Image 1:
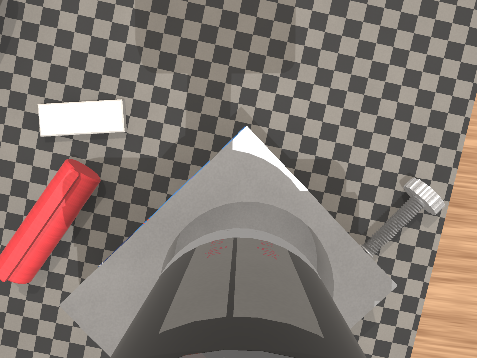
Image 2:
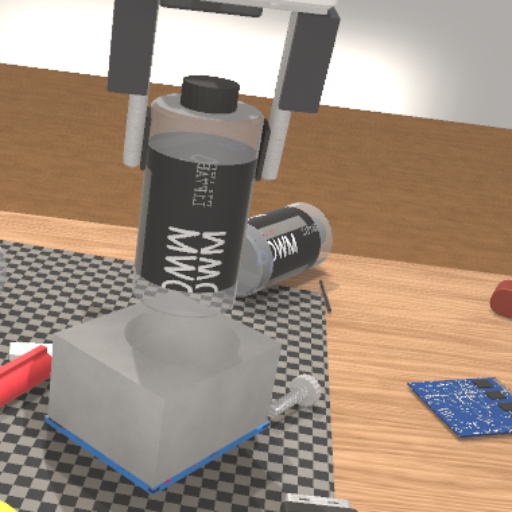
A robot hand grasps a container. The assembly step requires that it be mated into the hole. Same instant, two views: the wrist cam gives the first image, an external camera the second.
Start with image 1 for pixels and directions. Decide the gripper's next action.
It's lined up and straight, so slide it straight in.
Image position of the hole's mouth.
(247, 288)
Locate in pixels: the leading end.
(239, 313)
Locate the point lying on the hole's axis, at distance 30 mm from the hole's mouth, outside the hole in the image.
(248, 320)
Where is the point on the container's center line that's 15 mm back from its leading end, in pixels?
(239, 334)
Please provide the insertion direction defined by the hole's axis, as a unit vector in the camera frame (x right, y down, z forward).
[0.00, -0.07, 1.00]
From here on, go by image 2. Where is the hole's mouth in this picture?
(182, 336)
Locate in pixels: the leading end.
(183, 296)
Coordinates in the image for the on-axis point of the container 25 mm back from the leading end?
(189, 253)
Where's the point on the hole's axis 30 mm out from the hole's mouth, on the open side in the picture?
(189, 287)
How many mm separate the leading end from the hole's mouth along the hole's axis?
24.6 mm
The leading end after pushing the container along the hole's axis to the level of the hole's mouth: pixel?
(177, 336)
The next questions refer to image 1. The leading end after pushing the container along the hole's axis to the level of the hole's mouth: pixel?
(239, 288)
